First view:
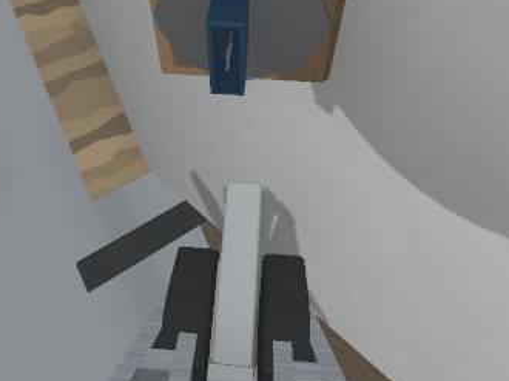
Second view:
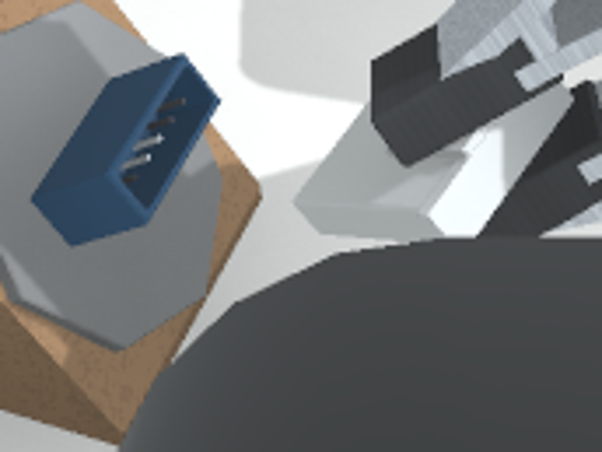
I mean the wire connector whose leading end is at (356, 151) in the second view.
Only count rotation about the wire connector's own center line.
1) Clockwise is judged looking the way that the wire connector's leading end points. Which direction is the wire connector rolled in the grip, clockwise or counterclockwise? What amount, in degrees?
Counterclockwise, 4°
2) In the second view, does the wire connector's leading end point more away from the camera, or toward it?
Away
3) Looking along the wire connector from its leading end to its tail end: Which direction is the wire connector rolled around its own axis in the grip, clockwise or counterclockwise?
Clockwise
